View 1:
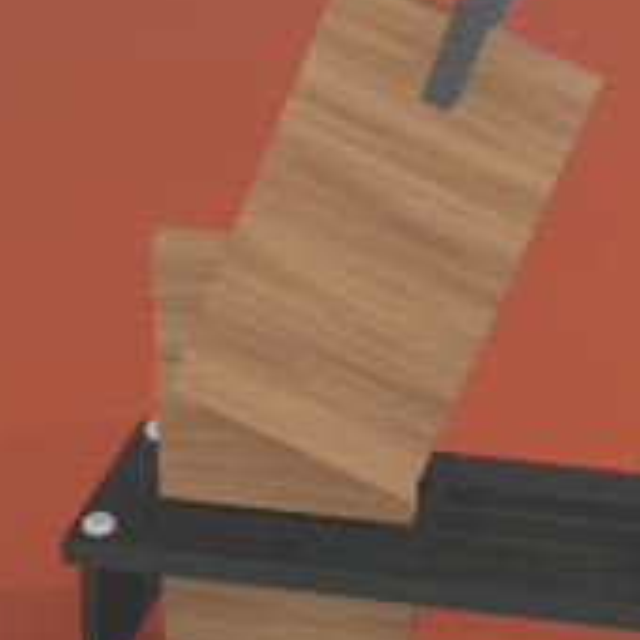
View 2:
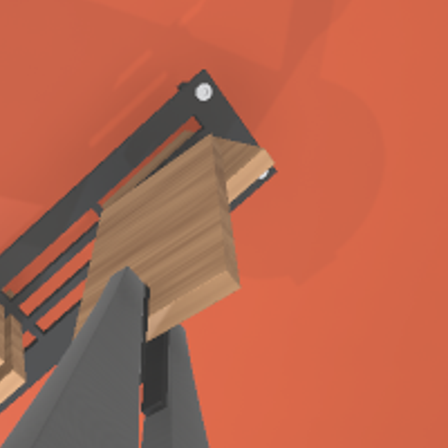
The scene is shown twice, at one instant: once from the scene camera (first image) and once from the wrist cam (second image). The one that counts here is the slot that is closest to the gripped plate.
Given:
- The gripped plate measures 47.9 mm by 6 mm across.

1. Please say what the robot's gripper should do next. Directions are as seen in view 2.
Tilt the gripped plate's back end 14° right and 16° up in the image, pivoting on its tip. Shift the gripped plate 1.2 mm right and 3.3 mm up in the image. Then guide it straight in.
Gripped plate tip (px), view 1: [291, 439]
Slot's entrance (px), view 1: [274, 527]
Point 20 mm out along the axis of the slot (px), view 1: [272, 431]
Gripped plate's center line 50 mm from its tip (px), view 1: [392, 208]
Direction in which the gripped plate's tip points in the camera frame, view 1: [-0.38, 0.84, 0.39]
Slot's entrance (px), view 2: [150, 165]
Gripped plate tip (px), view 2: [158, 180]
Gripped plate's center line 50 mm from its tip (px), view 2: [153, 251]
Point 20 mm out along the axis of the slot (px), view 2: [163, 171]
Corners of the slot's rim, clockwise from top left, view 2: [97, 202], [194, 114], [205, 127], [108, 214]
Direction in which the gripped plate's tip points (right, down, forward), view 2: [0.09, -0.61, 0.79]
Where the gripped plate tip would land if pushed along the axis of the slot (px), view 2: [147, 174]
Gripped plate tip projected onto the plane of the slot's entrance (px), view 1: [292, 524]

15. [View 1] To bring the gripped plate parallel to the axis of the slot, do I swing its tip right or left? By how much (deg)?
Right, 21°

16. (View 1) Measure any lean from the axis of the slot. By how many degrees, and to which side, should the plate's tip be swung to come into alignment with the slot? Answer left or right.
21 degrees, right
